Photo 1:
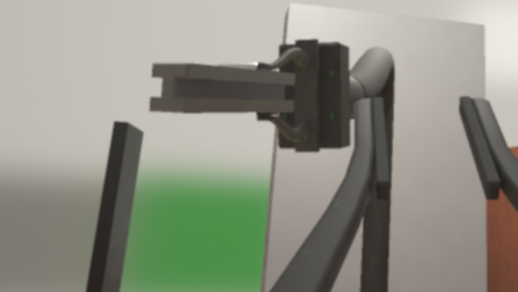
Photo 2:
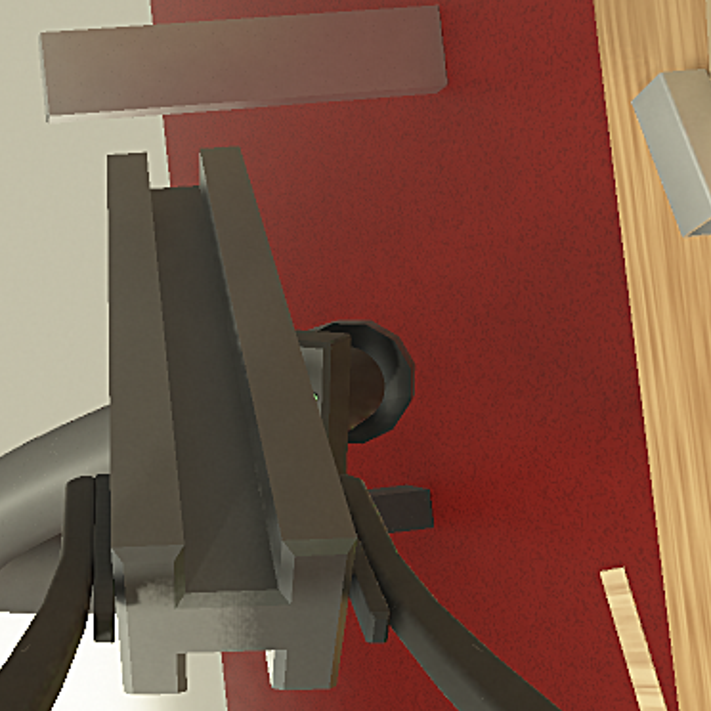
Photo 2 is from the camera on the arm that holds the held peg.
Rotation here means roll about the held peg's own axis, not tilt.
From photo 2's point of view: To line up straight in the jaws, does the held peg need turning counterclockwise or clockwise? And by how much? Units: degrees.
Clockwise, 3°

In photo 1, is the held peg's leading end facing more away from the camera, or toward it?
Toward
